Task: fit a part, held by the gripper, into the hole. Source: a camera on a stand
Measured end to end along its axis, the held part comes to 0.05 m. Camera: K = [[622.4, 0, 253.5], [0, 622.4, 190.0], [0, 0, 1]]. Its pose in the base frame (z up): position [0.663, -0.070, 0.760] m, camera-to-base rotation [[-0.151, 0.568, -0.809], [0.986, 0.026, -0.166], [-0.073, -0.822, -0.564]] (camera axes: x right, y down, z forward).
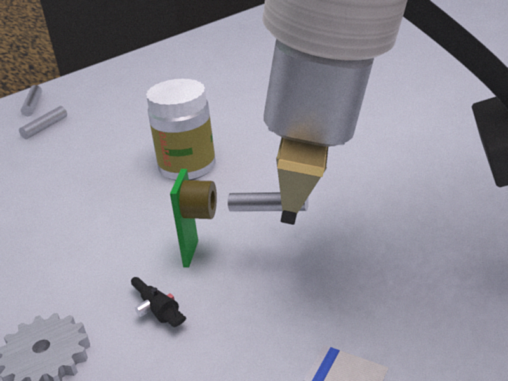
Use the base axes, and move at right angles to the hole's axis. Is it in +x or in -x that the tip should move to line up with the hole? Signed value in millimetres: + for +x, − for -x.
-1.9

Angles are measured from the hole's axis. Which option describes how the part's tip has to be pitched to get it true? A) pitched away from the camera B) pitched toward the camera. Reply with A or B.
B

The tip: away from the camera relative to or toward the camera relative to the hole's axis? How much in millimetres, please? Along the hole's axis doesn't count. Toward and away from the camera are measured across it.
Can't tell exactly from this view: probably between 3.0 mm toward and 9.0 mm away. A closer look or another angle would help.

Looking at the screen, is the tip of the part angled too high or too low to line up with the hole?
Too low

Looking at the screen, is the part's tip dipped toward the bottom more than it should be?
Yes

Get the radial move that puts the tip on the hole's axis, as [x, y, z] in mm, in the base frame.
[-1.9, 0.0, 0.0]

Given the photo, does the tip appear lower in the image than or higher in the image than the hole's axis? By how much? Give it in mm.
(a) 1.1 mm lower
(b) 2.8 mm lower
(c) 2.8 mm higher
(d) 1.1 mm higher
a

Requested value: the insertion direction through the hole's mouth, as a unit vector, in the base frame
[0.00, -1.00, 0.00]
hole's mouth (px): (212, 200)
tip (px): (230, 202)
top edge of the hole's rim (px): (212, 190)
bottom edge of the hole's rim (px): (212, 209)
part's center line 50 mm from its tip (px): (306, 201)
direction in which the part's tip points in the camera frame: [-0.96, 0.02, 0.27]
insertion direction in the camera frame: [-0.99, -0.03, 0.17]
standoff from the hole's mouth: 12.3 mm
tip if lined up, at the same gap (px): (231, 200)
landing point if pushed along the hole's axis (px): (212, 201)
